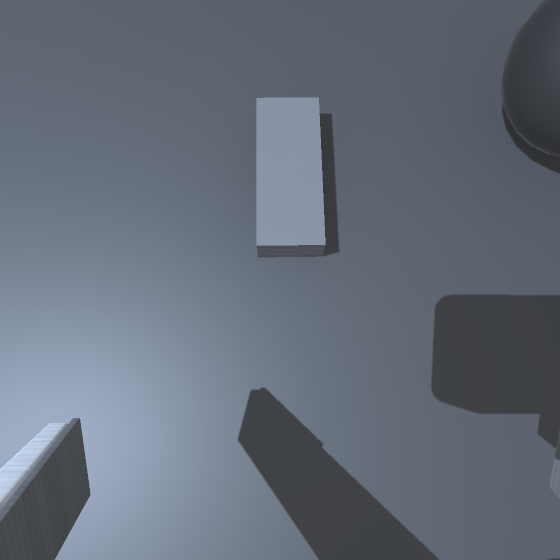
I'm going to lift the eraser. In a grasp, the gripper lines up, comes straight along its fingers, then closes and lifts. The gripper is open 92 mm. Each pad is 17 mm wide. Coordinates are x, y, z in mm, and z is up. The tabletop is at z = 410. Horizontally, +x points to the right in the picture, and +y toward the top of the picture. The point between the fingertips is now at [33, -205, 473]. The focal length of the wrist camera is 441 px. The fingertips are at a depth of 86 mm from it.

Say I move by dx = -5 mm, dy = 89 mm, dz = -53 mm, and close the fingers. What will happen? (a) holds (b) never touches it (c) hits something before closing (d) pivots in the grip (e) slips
a

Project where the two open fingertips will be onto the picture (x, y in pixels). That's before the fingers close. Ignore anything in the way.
[161, 177] and [413, 175]

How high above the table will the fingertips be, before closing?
9 mm
